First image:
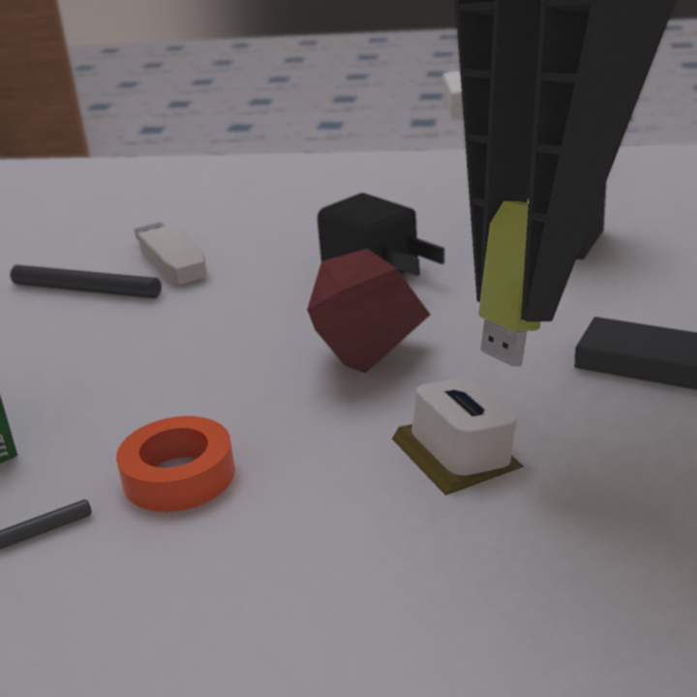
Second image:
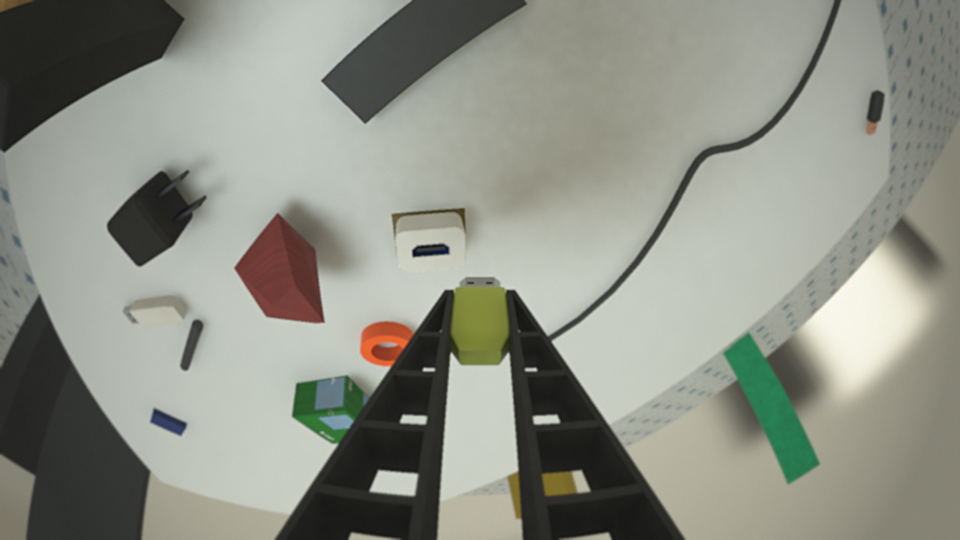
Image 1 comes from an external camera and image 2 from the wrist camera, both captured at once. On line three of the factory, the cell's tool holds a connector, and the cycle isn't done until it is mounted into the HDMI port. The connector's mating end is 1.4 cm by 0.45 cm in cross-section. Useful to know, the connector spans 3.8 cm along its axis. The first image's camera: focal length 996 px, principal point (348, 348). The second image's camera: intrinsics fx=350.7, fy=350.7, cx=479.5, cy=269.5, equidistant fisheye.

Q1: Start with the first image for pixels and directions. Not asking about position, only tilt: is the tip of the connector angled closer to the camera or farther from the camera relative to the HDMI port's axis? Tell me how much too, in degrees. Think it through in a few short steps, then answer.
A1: If it were straight, the connector would be seen about 65° from end-on
It's seen about 76° from end-on
Its rear end leans 76 - 65 = 11° farther from the camera, so its tip points closer to the camera
=> Closer, 11°

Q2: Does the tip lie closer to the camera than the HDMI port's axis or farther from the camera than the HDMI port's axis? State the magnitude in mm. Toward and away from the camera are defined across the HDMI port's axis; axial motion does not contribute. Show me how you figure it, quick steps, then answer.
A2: The first image: tip at (503, 358), HDMI port at (466, 402)
The second image: tip at (480, 282), HDMI port at (430, 250)
Let g be the gap along the axis, d the offset away from the first image's camera, and s the offset to the right in the first image
s ≈ 7.9 mm
In the first image it looks 11.9 mm out along the axis: 0.88 g + 0.47 d - 0.01 s = 11.9
In the second image it looks 16.0 mm across the axis (right is positive): -0.81 d + 0.59 s = 16.0
Solving: g = 21.1 mm, d = -14.0 mm
=> Closer, 14.0 mm
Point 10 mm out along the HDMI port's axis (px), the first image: (470, 369)
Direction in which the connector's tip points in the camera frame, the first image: [-0.09, 0.96, 0.25]
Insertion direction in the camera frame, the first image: [-0.06, 0.90, 0.43]
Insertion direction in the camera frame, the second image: [-0.16, -0.57, 0.81]
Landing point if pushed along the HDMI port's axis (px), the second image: (471, 250)
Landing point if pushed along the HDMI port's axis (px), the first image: (492, 432)
